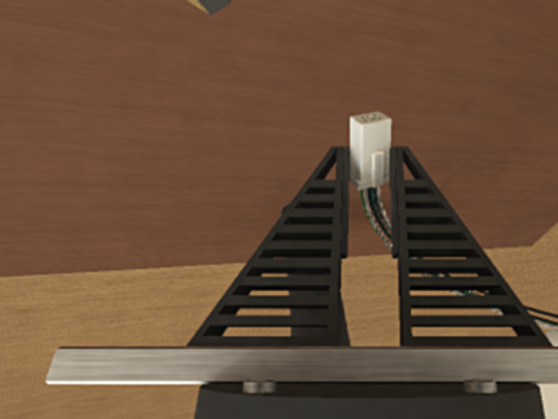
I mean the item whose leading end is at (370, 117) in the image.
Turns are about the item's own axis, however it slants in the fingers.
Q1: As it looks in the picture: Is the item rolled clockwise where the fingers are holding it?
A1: no
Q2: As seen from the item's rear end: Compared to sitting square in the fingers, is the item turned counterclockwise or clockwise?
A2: clockwise
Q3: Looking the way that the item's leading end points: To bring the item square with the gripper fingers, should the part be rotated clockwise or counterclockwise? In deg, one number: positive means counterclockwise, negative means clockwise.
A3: 31
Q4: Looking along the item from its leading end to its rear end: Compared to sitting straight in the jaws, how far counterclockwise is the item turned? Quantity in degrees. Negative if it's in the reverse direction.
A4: 31
